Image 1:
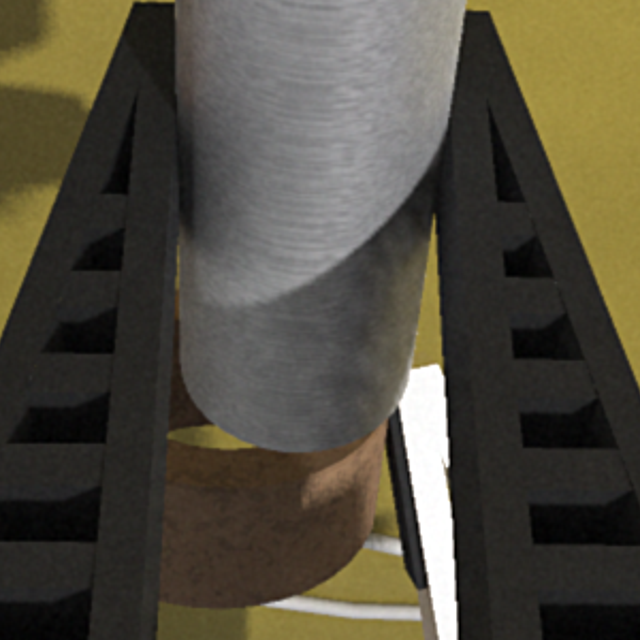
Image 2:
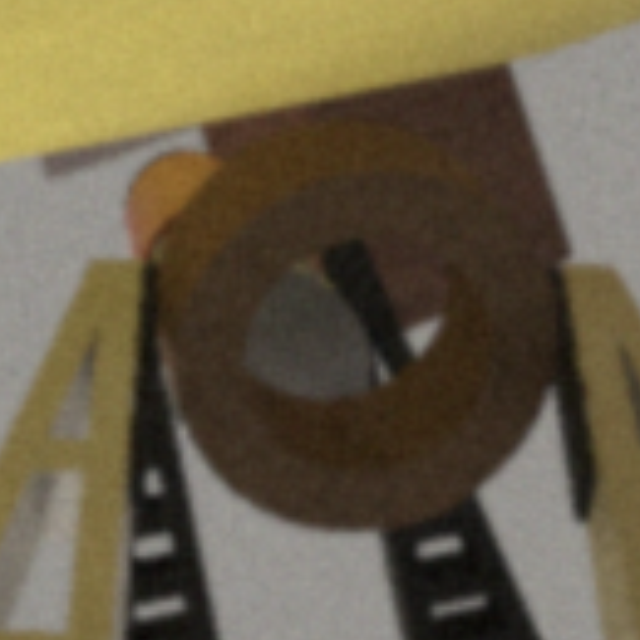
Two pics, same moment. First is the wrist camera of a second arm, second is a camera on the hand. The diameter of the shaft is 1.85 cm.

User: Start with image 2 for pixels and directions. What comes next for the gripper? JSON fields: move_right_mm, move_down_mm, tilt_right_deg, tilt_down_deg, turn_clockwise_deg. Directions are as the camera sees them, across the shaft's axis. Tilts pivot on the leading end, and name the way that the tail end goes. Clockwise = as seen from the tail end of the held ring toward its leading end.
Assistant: {"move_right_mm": -4.2, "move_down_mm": 9.0, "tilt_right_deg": -5, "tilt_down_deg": -15, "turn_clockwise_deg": 0}
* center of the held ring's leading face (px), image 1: (223, 378)
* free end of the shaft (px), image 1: (296, 356)
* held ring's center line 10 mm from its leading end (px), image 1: (217, 465)
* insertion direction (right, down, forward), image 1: [0.07, -0.70, -0.71]
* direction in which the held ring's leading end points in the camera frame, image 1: [0.10, -0.86, -0.50]
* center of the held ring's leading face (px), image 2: (333, 290)
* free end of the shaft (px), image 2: (268, 370)
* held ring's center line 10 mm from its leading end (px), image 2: (360, 339)
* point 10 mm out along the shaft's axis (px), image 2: (278, 391)
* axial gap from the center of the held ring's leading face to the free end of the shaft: 1.33 cm
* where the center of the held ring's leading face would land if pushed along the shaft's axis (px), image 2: (314, 270)
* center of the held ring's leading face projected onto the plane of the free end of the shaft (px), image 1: (225, 280)
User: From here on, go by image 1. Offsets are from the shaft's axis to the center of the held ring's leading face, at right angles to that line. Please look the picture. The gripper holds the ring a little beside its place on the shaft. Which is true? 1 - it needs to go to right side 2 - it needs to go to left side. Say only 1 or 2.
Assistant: 1
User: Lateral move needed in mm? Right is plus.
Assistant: 6.1 mm
